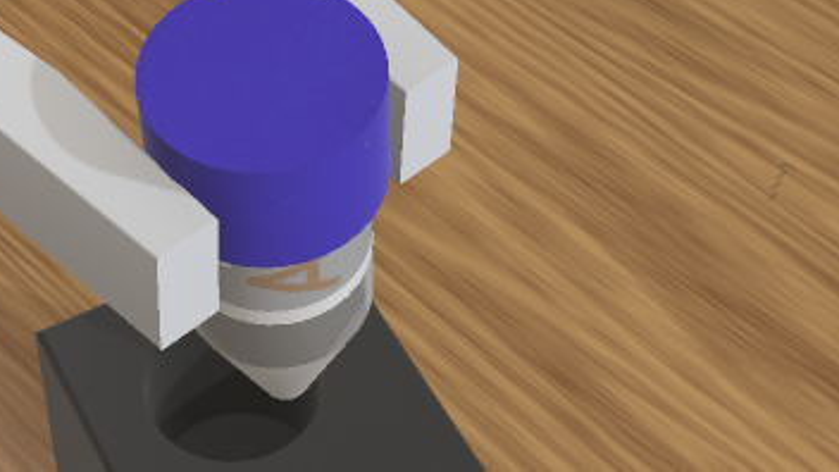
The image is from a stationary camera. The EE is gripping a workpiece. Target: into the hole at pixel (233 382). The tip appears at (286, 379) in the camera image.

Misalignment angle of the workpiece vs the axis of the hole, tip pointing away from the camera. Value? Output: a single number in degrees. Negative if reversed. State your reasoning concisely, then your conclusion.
Tip at (286, 379)
50 mm back along its center line: (261, 73)
If it were straight, that would be at (277, 62)
The difference has a component of 10.3 px nearer to the camera
At about 8.33 px/mm, that's 10.3 / 8.33 = 1.2 mm
Its top leans asin(1.2 / 50) = 1° that way, so its tip points further from the camera
Answer: 1
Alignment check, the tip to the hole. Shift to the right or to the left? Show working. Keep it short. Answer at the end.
Tip at (286, 379), hole at (233, 382)
Gap along the axis ≈ 16.2 mm
Pushed straight in, it lands at (288, 463)
Its miss has a component of 51.2 px to the right
Scale that way ≈ 8.85 px/mm
Offset = 51.2 / 8.85 = 5.8 mm
Answer: Left
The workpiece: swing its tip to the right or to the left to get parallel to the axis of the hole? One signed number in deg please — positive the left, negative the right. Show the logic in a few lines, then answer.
Tip at (286, 379)
50 mm back along its center line: (261, 73)
If it were straight, that would be at (277, 62)
The difference has a component of 16.7 px to the left
At about 11.12 px/mm, that's 16.7 / 11.12 = 1.5 mm
Its top leans asin(1.5 / 50) = 2° that way, so its tip points to the right
Answer: 2
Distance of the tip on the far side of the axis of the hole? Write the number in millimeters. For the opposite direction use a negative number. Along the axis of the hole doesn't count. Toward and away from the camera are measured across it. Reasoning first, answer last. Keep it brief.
Tip at (286, 379), hole at (233, 382)
Gap along the axis ≈ 16.2 mm
Pushed straight in, it lands at (288, 463)
Its miss has a component of 83.6 px nearer to the camera
Scale that way ≈ 7.74 px/mm
Offset = 83.6 / 7.74 = 10.8 mm
Answer: -10.8
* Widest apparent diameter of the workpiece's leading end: 45 px
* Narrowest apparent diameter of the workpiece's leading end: 39 px
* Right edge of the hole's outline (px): (322, 378)
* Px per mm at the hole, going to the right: 8.7
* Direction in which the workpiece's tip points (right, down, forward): [0.05, 0.73, 0.68]
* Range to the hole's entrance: 25.0 cm
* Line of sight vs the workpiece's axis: 32 degrees
